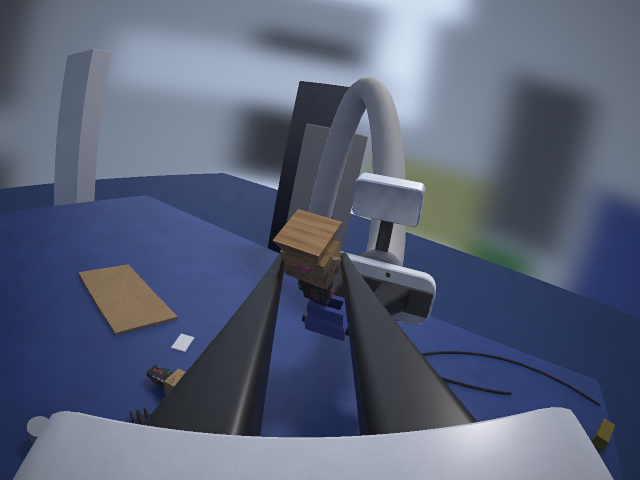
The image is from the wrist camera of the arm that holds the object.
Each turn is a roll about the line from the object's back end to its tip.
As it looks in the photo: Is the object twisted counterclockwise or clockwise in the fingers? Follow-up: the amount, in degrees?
clockwise, 29 degrees
